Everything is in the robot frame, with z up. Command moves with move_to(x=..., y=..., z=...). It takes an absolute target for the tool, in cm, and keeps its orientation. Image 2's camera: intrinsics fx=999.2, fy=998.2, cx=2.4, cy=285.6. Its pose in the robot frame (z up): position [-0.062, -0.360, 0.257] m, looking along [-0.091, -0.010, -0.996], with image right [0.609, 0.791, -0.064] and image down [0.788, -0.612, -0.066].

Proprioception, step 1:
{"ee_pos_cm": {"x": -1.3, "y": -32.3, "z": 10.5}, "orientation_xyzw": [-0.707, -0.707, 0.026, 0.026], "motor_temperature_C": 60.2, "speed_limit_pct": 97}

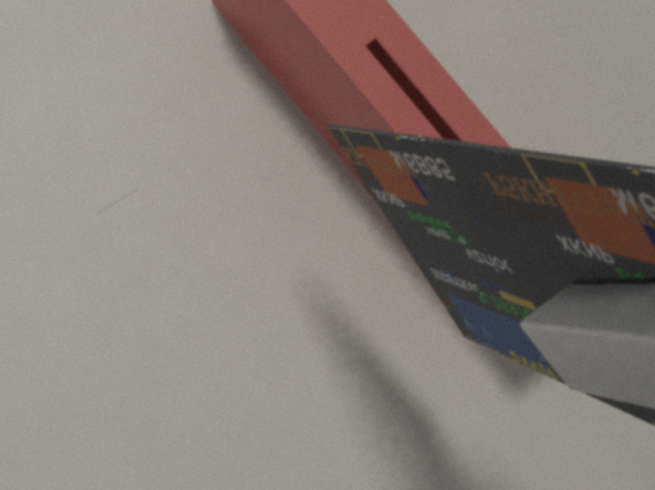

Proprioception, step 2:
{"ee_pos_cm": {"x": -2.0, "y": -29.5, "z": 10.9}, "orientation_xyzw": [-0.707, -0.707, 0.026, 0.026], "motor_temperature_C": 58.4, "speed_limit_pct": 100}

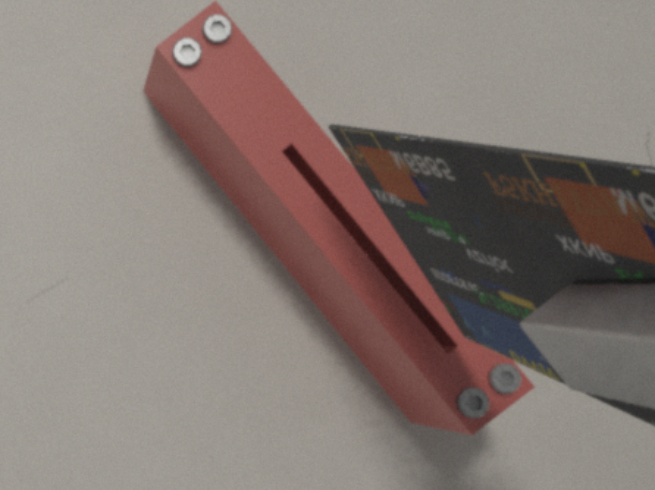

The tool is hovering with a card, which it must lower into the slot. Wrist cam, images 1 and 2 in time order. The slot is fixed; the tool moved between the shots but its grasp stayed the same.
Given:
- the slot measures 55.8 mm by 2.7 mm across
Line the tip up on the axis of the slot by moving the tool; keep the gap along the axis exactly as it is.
move_to(x=-2.0, y=-29.6, z=10.9)
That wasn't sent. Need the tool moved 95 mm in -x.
move_to(x=-11.5, y=-29.5, z=10.9)
